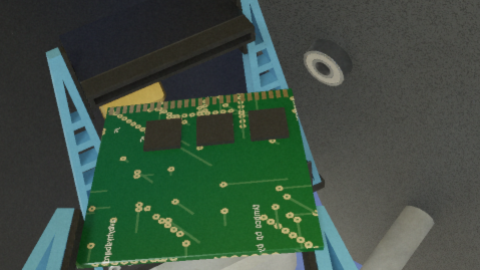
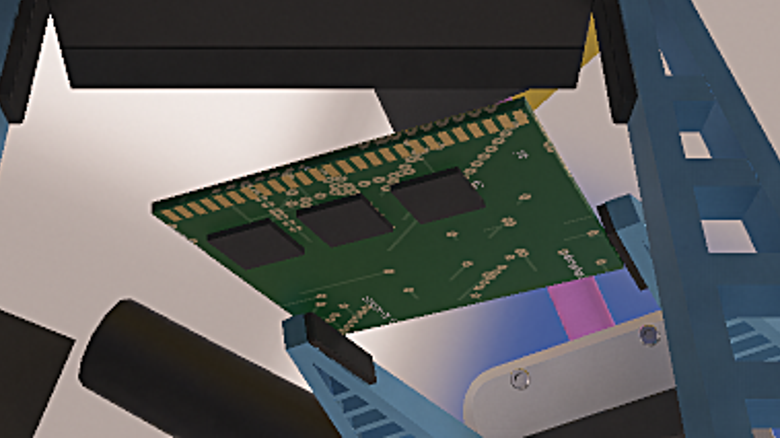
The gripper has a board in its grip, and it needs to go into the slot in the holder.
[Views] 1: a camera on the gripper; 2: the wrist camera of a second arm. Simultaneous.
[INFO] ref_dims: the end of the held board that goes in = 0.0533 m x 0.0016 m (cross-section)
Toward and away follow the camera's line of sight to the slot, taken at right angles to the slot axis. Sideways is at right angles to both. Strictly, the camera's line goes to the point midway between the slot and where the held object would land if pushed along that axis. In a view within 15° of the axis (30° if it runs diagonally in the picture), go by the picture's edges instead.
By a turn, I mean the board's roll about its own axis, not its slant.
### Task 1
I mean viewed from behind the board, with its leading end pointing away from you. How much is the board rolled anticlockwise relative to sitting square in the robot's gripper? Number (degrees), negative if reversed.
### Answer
6
